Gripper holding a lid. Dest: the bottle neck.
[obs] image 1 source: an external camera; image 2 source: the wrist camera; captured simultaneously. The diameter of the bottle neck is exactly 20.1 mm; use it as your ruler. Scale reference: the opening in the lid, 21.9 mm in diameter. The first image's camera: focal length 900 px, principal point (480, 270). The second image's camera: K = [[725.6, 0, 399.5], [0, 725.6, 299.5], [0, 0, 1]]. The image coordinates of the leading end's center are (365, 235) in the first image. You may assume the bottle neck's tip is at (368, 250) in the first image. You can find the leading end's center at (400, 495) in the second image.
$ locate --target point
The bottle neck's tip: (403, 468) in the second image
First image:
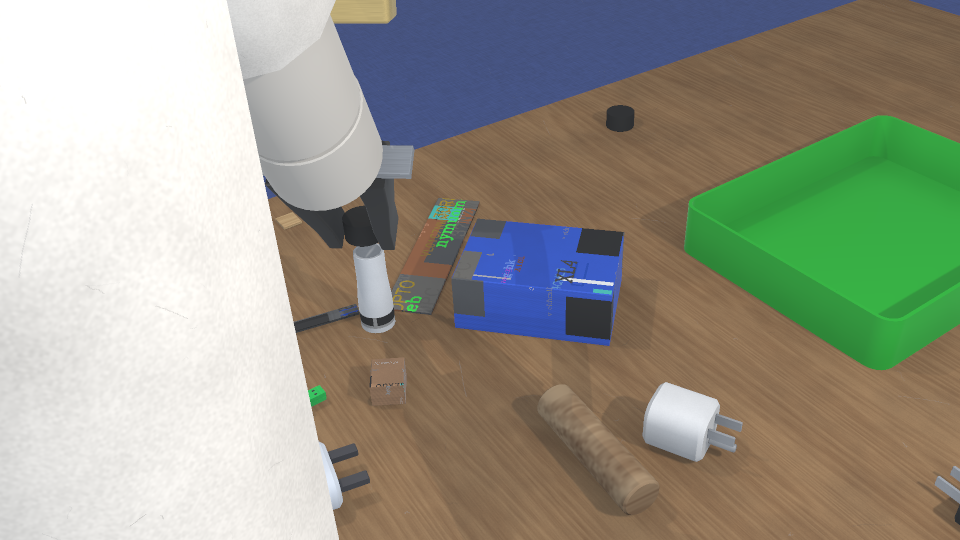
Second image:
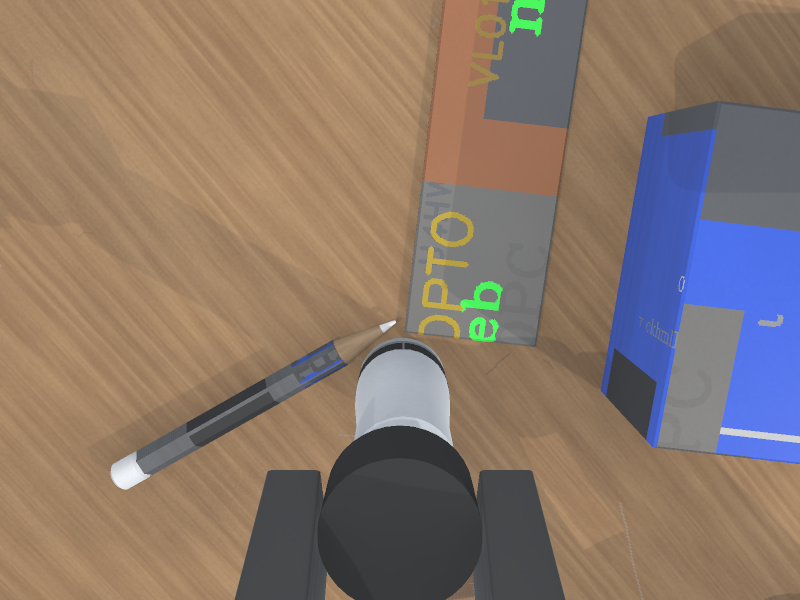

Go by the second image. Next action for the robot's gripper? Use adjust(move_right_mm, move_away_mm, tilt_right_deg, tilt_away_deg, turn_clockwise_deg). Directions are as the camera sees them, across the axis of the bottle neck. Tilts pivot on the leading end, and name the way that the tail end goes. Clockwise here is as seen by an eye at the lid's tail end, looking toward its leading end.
adjust(0.6, 0.0, 0, 0, 0)
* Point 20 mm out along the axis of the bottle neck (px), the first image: (364, 224)
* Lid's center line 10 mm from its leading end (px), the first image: (363, 222)
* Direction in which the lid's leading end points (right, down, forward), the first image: [0.04, 0.81, 0.59]
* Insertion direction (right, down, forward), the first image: [0.04, 0.81, 0.59]
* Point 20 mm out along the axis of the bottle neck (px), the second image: (403, 517)
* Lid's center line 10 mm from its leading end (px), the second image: (400, 522)
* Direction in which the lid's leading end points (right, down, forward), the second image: [0.00, -0.17, 0.99]
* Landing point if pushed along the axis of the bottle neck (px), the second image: (400, 468)
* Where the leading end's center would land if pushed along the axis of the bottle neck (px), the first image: (367, 250)
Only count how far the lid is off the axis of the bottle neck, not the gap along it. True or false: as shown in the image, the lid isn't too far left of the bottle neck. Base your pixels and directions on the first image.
False
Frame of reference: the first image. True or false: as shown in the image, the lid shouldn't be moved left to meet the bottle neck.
True
